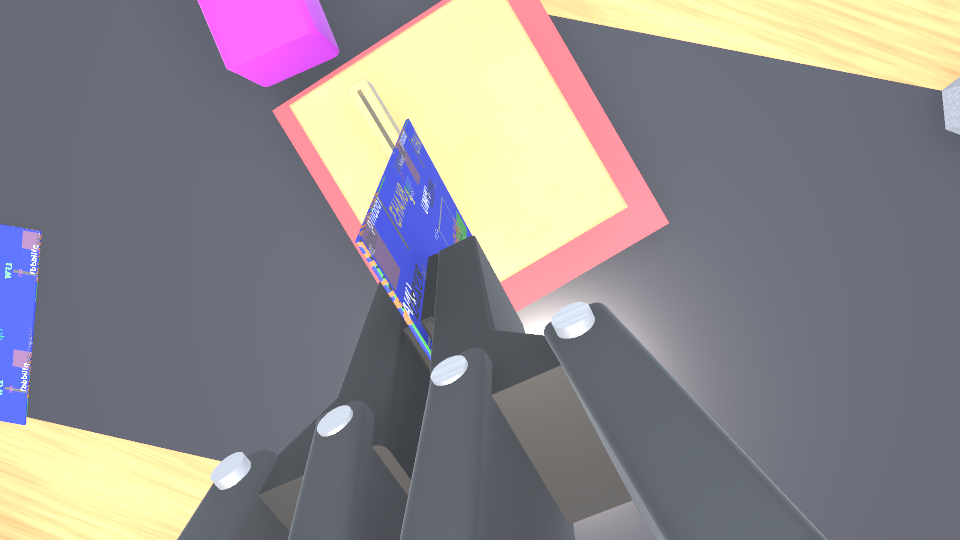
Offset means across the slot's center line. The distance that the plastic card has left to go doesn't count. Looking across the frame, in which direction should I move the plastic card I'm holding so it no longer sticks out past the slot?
To the left.
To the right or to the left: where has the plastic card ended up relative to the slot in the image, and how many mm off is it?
To the right, 16.4 mm
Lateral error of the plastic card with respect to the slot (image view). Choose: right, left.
Right
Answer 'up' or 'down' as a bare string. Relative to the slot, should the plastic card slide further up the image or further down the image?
up
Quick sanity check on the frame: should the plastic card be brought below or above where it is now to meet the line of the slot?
Above
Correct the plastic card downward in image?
No
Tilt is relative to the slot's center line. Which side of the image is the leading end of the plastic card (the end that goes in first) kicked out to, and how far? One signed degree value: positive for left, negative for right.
5°
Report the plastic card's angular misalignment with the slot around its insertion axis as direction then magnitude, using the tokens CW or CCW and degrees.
CW 5
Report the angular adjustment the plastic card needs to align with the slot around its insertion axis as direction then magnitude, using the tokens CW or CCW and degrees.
CCW 5
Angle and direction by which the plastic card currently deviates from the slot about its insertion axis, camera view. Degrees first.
5° clockwise
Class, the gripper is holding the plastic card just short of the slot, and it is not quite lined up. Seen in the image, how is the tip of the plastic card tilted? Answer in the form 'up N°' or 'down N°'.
up 19°
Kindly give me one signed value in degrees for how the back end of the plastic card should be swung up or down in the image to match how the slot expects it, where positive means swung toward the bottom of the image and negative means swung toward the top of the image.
-19°
